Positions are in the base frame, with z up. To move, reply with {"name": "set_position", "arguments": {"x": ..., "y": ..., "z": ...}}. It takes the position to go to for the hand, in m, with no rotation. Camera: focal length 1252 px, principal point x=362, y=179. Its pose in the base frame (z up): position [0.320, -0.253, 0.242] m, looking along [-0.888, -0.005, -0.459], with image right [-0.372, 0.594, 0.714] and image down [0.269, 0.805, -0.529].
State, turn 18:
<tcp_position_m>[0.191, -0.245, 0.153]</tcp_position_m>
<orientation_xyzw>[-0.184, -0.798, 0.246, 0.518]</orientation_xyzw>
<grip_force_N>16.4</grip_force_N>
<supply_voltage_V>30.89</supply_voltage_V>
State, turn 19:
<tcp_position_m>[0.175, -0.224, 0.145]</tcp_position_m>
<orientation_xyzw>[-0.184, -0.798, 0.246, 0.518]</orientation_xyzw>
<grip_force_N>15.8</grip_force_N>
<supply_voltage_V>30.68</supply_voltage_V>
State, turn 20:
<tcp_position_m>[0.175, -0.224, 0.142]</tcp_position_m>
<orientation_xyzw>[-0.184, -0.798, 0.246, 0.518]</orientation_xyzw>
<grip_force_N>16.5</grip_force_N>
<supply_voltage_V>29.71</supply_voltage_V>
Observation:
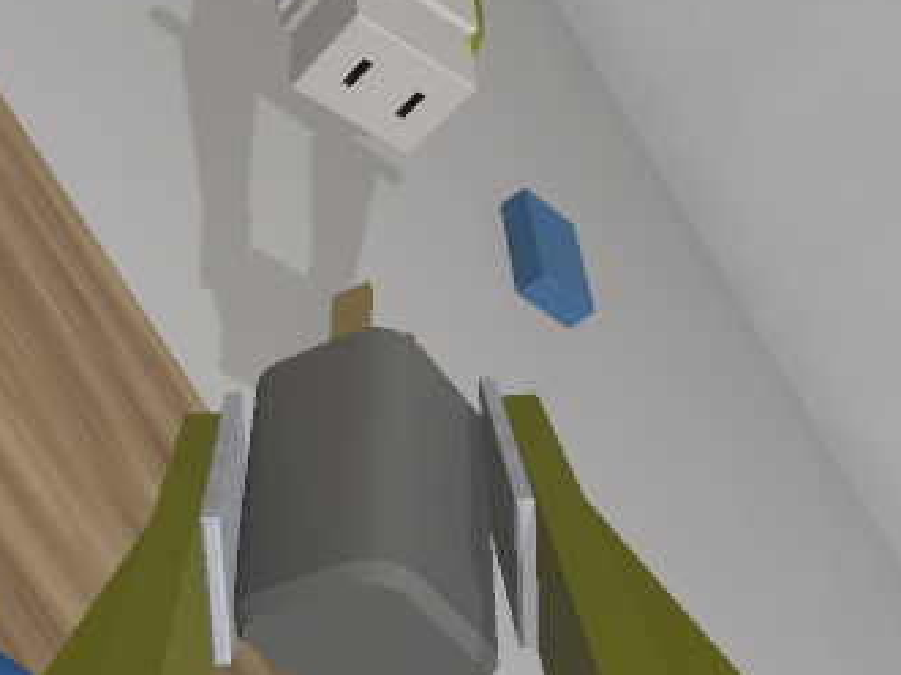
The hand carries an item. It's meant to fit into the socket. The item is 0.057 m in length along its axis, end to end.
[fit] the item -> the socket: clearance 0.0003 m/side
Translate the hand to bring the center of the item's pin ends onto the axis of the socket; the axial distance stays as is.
{"name": "set_position", "arguments": {"x": 0.174, "y": -0.222, "z": 0.145}}
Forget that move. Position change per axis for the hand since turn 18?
[-0.016, 0.021, -0.011]
